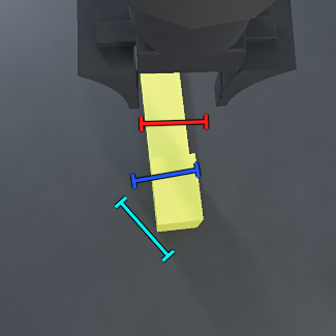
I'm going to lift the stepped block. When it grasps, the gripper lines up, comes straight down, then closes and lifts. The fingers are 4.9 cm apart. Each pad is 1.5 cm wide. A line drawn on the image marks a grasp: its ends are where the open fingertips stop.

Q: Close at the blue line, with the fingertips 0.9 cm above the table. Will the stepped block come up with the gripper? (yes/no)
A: yes
